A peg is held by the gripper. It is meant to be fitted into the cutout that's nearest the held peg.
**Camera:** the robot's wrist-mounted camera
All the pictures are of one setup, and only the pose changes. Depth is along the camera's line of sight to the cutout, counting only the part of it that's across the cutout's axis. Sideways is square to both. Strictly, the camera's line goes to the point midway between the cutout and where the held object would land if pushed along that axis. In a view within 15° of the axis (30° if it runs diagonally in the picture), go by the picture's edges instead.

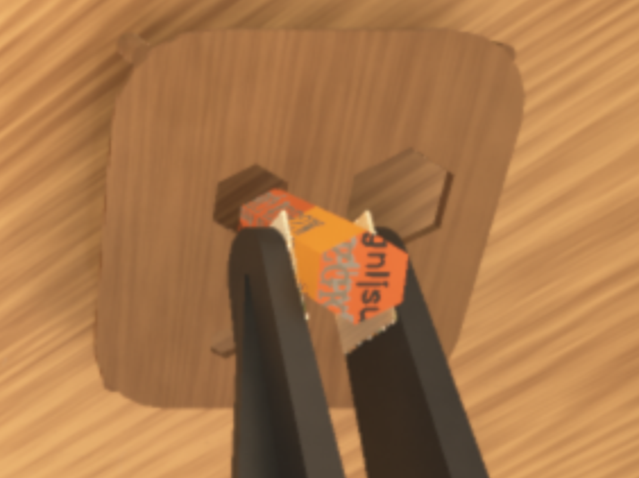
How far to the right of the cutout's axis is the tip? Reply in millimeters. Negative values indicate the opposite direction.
0.1
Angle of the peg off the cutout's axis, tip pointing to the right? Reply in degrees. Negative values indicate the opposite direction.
2.0

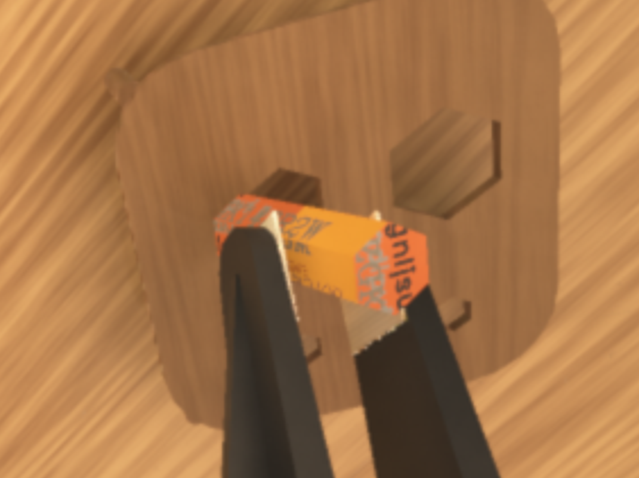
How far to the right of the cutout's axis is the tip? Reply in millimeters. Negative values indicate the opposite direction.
-8.6
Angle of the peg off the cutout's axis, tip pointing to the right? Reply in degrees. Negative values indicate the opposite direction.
-14.0

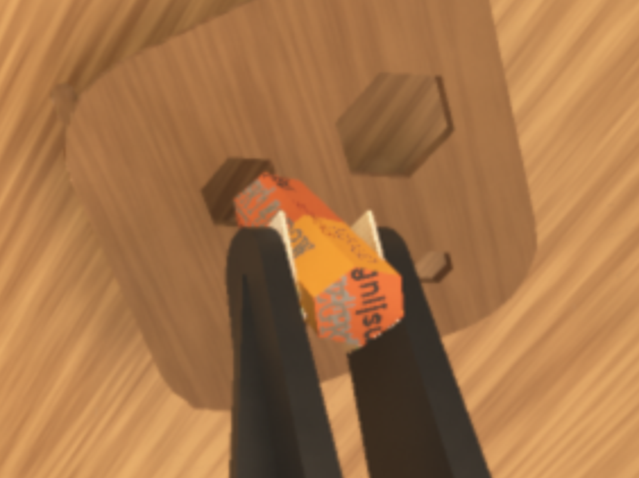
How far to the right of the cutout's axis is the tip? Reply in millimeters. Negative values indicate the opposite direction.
2.8
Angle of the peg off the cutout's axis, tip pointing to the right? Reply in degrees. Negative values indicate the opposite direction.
-0.4

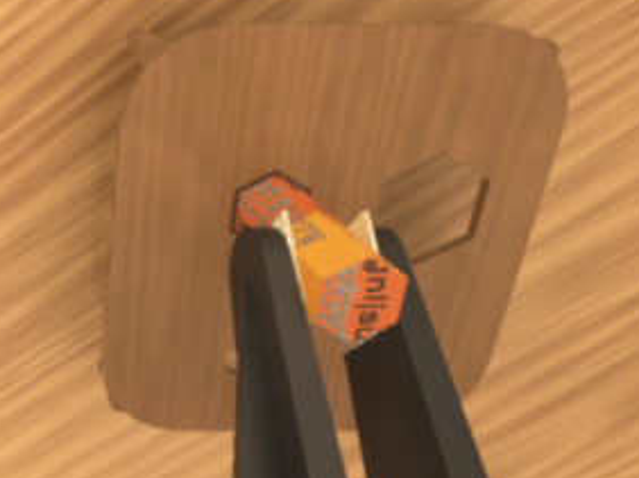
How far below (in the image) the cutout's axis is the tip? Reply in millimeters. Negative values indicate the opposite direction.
0.0
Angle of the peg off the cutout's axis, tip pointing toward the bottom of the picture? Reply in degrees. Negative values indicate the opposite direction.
0.0
